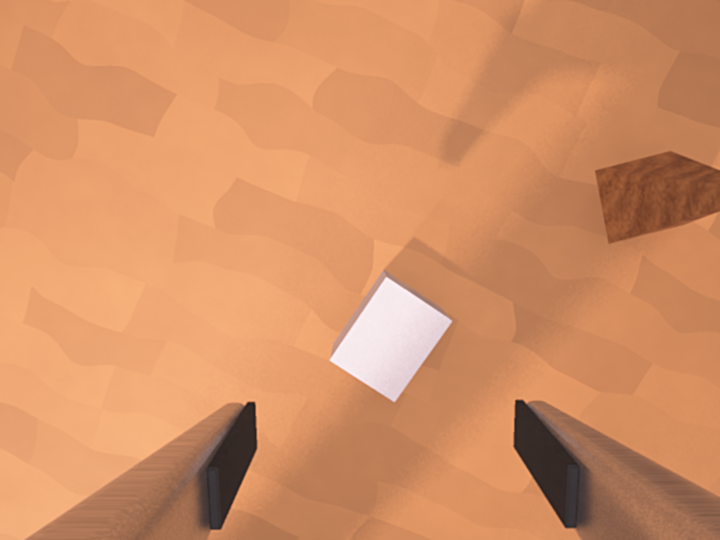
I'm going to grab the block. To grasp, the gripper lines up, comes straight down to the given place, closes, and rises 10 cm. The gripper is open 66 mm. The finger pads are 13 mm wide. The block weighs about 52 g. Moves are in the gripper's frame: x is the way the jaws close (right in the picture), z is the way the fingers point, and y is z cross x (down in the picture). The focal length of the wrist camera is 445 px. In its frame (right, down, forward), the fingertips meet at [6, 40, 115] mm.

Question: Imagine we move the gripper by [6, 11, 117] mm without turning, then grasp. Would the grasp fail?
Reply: No.

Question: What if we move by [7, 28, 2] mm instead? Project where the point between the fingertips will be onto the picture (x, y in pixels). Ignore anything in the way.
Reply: [410, 518]

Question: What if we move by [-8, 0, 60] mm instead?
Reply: [357, 351]

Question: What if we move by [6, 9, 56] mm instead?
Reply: [393, 376]

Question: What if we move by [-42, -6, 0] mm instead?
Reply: [219, 404]
